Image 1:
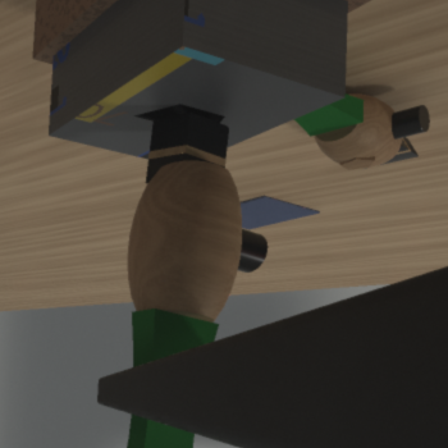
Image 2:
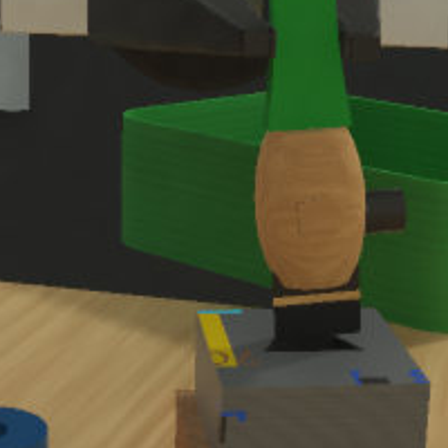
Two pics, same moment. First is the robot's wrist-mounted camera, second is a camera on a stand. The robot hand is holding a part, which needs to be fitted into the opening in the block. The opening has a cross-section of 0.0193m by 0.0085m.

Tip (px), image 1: [197, 125]

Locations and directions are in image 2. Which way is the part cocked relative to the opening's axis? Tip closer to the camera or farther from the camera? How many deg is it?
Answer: Farther, 0.7°
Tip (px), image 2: [314, 331]

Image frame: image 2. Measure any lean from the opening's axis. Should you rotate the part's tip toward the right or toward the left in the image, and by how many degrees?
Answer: Toward the left, 4.9°

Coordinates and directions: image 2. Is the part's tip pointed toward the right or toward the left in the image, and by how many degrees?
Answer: Toward the right, 4.9°
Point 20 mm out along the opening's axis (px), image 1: [182, 212]

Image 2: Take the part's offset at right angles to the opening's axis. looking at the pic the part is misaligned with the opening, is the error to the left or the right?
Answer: to the right

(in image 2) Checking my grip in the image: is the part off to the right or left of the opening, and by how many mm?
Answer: Right, 0.8 mm

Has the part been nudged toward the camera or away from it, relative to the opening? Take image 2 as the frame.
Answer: Away from it
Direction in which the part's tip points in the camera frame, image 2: [0.03, 0.95, 0.30]
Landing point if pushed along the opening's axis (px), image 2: [314, 340]
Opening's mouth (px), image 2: [310, 343]
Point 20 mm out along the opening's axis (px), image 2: [315, 244]
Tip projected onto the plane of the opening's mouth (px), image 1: [198, 116]
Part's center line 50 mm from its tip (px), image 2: [305, 77]
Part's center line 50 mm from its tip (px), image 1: [170, 362]
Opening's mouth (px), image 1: [187, 118]
